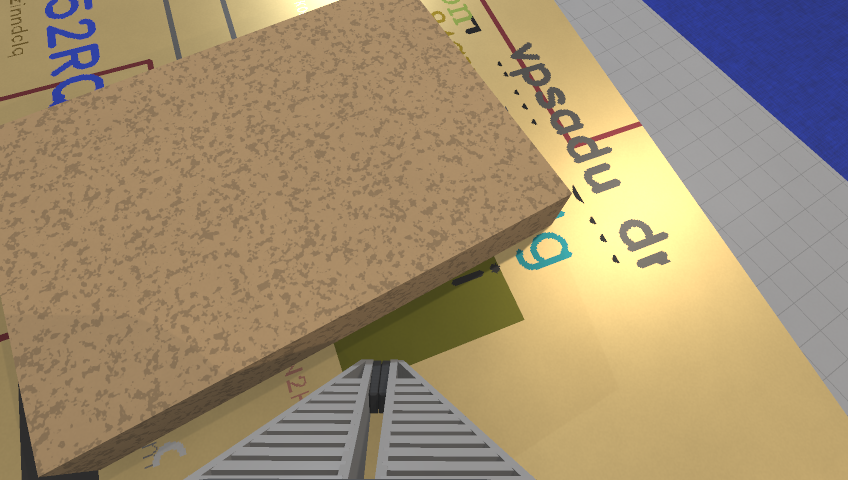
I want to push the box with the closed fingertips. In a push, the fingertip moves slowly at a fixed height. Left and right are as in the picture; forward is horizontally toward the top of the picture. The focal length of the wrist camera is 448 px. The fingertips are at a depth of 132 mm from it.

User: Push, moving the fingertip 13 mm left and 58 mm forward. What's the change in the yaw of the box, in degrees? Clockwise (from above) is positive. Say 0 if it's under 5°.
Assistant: -15

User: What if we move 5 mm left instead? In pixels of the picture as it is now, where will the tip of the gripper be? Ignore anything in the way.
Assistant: (366, 370)

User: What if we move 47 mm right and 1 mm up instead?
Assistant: (540, 369)

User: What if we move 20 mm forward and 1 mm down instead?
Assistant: (384, 303)

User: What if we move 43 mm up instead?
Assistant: (367, 342)
